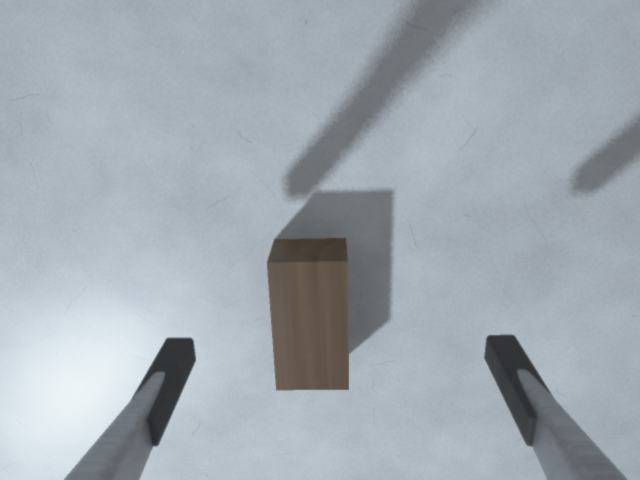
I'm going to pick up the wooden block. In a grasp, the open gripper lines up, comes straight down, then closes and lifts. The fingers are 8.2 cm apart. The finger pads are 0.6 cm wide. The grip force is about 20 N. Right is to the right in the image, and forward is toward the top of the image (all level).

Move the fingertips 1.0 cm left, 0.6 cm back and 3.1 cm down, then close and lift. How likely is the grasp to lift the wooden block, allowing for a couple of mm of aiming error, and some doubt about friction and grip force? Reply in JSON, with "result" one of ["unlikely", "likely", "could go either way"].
{"result": "likely"}

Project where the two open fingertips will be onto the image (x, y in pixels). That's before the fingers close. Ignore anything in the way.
(191, 314) and (428, 312)

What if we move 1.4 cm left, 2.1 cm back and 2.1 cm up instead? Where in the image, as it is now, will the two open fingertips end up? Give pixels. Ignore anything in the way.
(128, 460) and (443, 460)

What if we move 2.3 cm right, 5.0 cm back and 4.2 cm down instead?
(290, 398) and (498, 398)

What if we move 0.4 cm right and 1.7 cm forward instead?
(203, 295) and (505, 292)

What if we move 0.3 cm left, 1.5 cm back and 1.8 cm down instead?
(203, 358) and (453, 356)

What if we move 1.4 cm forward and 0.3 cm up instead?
(189, 309) and (495, 306)

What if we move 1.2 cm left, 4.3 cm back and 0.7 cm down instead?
(177, 447) and (427, 447)
